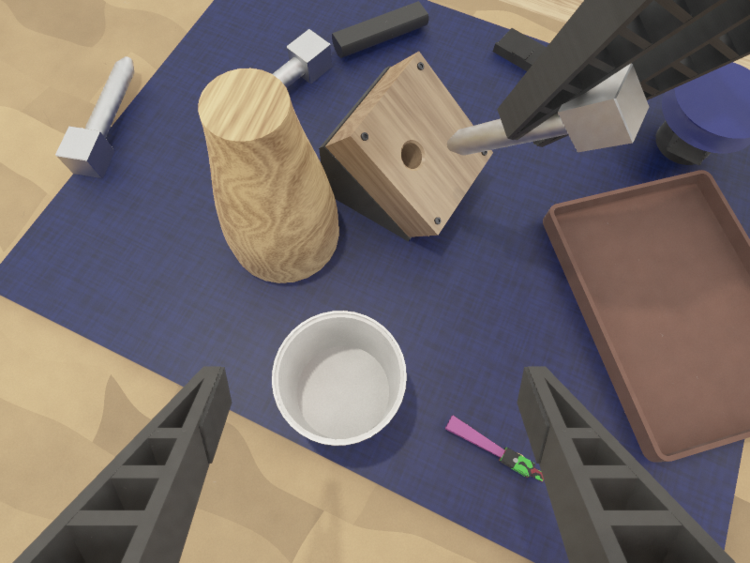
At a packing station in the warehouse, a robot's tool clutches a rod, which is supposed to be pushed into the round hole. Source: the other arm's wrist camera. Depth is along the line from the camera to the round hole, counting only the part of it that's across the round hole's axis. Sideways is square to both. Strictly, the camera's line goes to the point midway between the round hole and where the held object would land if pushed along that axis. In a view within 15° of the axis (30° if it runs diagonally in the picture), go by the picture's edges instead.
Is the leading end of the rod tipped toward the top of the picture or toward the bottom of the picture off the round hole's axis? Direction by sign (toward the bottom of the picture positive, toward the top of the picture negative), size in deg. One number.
-2
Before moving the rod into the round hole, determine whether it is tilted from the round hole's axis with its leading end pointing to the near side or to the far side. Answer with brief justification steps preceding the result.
Leading end at (451, 144)
50 mm back along its center line: (543, 123)
If it were straight, that would be at (534, 120)
The difference has a component of 9.2 px to the far side
At about 1.64 px/mm, that's 9.2 / 1.64 = 5.6 mm
Its back end leans asin(5.6 / 50) = 6° that way, so its leading end points to the near side
So: near side
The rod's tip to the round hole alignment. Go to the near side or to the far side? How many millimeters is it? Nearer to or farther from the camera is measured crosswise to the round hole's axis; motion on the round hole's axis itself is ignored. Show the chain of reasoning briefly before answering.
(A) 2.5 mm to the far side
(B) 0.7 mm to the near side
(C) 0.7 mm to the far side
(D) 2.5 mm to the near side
Leading end at (451, 144), round hole at (413, 155)
Gap along the axis ≈ 27.1 mm
Pushed straight in, it lands at (416, 154)
Its miss has a component of 3.7 px to the far side
Scale that way ≈ 1.49 px/mm
Offset = 3.7 / 1.49 = 2.5 mm
So: D
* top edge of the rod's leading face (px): (449, 138)
